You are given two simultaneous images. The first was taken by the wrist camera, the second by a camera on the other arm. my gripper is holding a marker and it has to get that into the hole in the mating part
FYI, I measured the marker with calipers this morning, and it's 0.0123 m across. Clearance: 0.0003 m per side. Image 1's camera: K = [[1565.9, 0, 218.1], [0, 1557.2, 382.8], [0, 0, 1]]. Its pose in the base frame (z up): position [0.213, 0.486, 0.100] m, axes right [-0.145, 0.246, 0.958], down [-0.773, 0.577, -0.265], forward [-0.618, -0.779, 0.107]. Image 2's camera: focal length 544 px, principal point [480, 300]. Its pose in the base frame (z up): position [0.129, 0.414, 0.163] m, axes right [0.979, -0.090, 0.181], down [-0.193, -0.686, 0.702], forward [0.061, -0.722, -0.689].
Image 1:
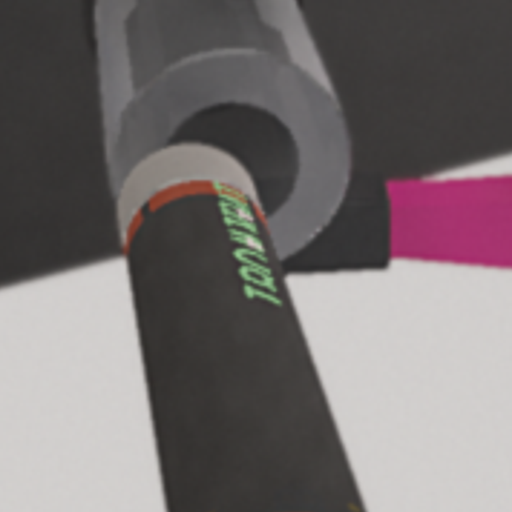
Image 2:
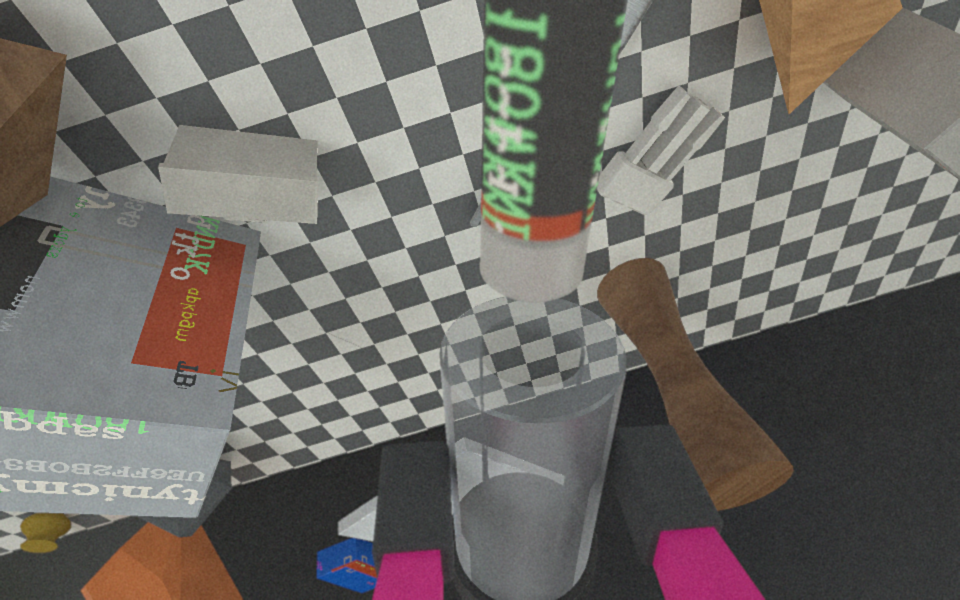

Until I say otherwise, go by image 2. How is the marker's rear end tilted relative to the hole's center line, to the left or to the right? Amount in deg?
right, 2.0 degrees
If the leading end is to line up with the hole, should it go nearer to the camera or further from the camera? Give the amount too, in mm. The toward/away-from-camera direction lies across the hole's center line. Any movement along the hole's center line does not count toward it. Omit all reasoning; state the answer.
nearer, 5 mm
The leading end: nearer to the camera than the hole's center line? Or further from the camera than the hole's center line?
further
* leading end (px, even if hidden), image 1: [186, 204]
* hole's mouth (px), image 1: [230, 167]
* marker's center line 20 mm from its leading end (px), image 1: [212, 307]
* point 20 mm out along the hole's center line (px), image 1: [254, 267]
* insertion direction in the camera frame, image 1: [-0.09, -0.53, 0.84]
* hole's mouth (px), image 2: [531, 348]
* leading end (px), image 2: [530, 275]
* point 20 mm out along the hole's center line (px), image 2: [539, 201]
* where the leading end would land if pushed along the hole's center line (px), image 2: [528, 323]
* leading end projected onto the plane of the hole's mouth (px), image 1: [180, 169]
